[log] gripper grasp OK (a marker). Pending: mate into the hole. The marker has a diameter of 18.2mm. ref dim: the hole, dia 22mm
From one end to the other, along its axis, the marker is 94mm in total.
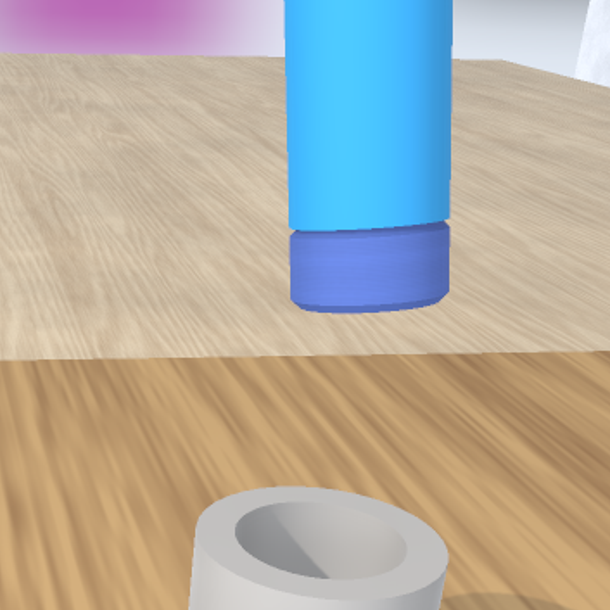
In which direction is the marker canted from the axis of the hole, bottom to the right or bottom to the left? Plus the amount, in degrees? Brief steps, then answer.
Bottom at [368, 303]
30 mm back along its center line: [367, 35]
If it were straight, that would be at [407, 34]
The difference has a component of 40.3 px to the left
At about 9.31 px/mm, that's 40.3 / 9.31 = 4.3 mm
Its rear end leans asin(4.3 / 30) = 8° that way, so its bottom points to the right
Final answer: Right, 8 degrees
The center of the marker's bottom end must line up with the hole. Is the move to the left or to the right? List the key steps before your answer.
Bottom at [368, 303], hole at [320, 538]
Gap along the axis ≈ 31.0 mm
Pushed straight in, it lands at [335, 535]
Its miss has a component of 14.6 px to the right
Scale that way ≈ 7.9 px/mm
Offset = 14.6 / 7.9 = 1.8 mm
Final answer: Left
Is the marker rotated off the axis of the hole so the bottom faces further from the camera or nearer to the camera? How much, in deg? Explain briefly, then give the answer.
If it were straight, the marker would be seen about 74° from end-on
It's seen about 82° from end-on
Its rear end leans 82 - 74 = 8° further from the camera, so its bottom points nearer to the camera
Final answer: Nearer, 8 degrees
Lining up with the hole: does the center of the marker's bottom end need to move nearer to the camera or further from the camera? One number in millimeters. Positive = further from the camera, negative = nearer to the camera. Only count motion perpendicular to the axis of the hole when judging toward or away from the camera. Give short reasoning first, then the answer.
Bottom at [368, 303], hole at [320, 538]
Gap along the axis ≈ 31.0 mm
Pushed straight in, it lands at [335, 535]
Its miss has a component of 5.3 px further from the camera
Scale that way ≈ 3.38 px/mm
Offset = 5.3 / 3.38 = 1.6 mm
Final answer: -1.6
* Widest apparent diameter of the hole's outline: 173 px
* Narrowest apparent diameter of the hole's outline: 75 px
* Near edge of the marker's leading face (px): [366, 313]
